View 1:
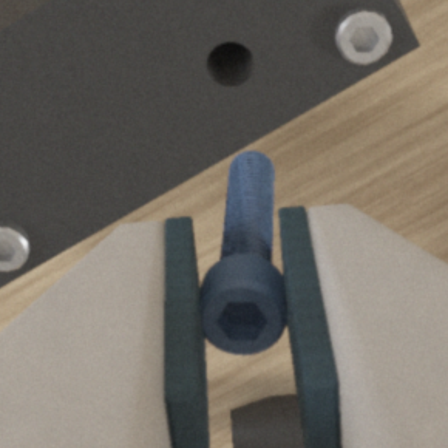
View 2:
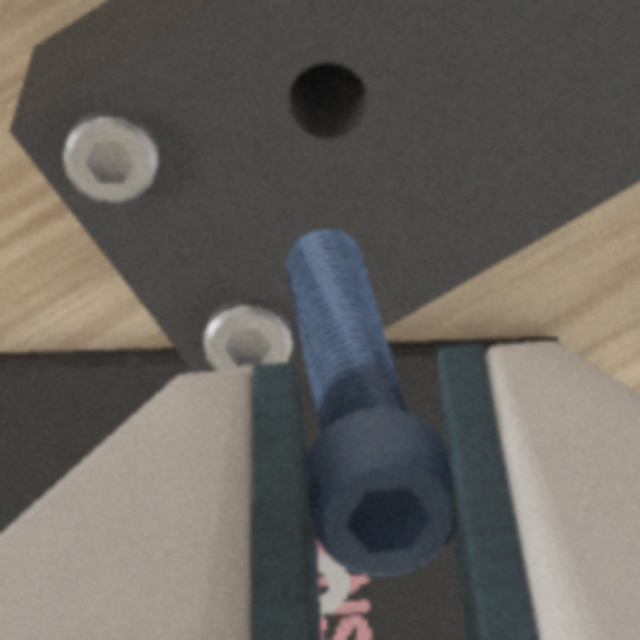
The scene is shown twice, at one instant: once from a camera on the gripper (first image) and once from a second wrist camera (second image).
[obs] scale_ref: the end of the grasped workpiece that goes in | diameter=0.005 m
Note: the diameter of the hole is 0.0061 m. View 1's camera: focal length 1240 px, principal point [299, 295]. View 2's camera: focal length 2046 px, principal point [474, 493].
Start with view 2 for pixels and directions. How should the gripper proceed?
Tilt the grasped workpiece's back end 5° left and 2° toward the camera, pivoting on its tip. Shift the grasped workpiece 1.0 mm right. Then push it straight in.
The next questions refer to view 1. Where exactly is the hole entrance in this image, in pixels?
[230, 64]
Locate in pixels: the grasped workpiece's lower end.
[252, 170]
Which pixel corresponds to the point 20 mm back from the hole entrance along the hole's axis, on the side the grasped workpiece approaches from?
[238, 133]
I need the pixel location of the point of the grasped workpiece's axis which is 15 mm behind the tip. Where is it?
[247, 238]
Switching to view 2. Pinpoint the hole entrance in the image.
[328, 100]
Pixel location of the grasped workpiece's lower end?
[324, 262]
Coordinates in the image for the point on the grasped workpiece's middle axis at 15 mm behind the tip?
[353, 378]
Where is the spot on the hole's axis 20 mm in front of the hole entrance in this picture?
[336, 204]
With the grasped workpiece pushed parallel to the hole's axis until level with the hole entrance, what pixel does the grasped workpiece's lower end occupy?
[314, 102]
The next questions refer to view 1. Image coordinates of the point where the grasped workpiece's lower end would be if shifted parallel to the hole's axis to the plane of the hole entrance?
[238, 63]
